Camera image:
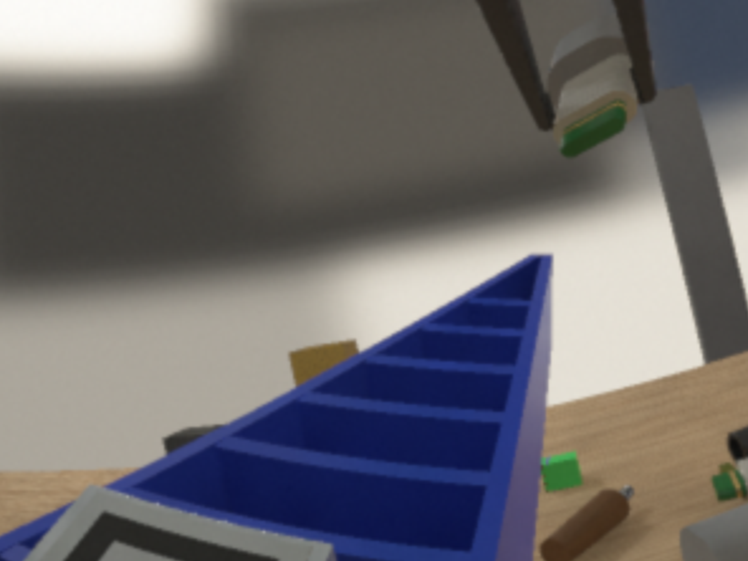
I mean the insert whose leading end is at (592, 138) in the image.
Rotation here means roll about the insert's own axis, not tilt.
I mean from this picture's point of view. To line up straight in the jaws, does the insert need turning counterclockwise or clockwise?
clockwise
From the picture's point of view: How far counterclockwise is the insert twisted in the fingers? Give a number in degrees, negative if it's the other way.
14
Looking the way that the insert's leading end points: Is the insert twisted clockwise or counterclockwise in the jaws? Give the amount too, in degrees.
14° clockwise
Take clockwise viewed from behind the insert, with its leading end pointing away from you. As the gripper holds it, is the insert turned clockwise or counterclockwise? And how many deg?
14° clockwise
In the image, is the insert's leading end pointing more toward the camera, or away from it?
toward
